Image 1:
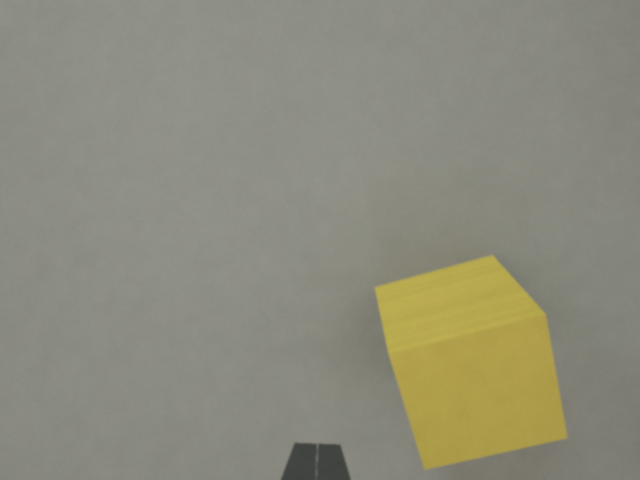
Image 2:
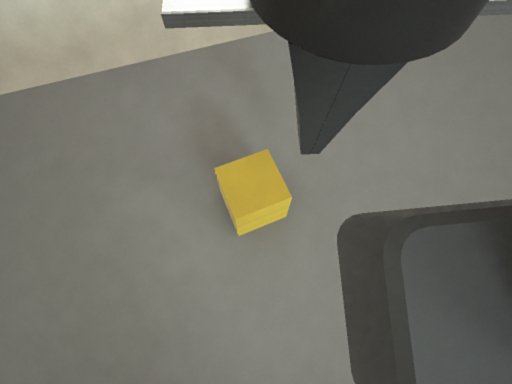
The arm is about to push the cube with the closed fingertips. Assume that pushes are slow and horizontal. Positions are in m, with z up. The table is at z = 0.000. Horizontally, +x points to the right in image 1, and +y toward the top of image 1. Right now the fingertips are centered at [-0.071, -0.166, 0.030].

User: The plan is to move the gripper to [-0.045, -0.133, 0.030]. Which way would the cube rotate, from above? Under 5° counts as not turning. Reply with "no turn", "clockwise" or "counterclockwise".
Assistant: clockwise

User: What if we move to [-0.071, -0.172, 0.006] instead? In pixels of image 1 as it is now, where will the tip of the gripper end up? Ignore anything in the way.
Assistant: [319, 417]

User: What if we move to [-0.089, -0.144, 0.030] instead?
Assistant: [244, 392]
